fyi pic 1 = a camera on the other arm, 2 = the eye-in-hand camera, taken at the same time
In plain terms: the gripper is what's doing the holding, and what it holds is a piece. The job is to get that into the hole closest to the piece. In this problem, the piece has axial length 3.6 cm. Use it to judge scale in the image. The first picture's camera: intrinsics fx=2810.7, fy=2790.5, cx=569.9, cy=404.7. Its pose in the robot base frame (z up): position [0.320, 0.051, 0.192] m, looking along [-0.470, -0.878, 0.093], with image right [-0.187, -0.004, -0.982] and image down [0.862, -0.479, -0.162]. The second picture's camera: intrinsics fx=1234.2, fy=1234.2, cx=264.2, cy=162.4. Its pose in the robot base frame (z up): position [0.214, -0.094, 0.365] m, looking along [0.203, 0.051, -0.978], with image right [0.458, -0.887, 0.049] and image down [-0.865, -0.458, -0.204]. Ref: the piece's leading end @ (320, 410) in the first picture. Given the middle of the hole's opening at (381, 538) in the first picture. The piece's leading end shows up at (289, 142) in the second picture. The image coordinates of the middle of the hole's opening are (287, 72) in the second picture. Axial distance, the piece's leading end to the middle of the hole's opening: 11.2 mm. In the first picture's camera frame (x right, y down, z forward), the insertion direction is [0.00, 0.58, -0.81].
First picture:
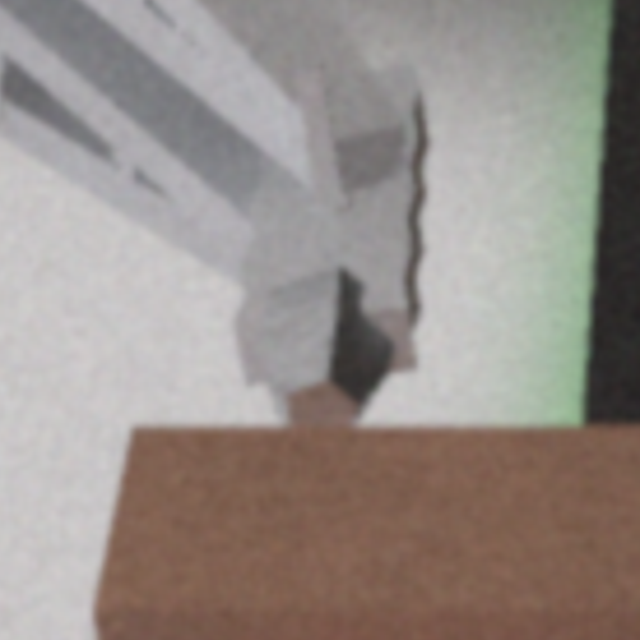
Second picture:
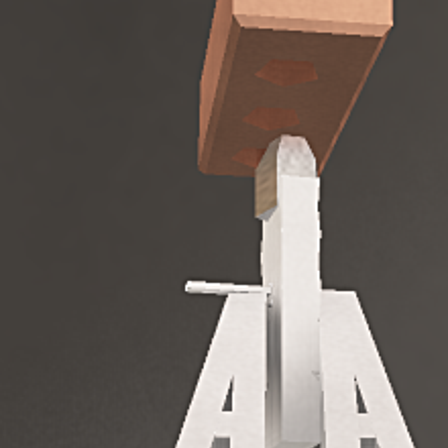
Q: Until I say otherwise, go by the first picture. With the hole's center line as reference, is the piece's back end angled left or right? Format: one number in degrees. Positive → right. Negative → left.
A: -1.0
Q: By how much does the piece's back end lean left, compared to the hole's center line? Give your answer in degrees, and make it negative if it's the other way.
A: 1.0
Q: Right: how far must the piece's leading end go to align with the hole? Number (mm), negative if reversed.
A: 4
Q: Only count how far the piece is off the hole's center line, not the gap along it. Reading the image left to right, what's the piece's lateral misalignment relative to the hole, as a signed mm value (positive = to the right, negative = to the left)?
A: -4 mm
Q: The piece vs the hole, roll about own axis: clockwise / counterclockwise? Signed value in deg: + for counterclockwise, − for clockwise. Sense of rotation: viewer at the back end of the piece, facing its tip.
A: -5.7
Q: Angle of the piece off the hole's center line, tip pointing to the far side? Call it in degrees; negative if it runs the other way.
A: -0.2
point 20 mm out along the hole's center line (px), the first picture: (400, 330)
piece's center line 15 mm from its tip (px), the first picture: (333, 269)
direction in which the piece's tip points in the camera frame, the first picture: [0.02, 0.58, -0.82]
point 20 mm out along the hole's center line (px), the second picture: (287, 222)
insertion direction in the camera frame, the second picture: [0.01, -0.93, 0.37]
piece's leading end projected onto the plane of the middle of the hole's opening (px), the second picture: (289, 58)
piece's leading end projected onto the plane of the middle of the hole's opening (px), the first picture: (305, 532)
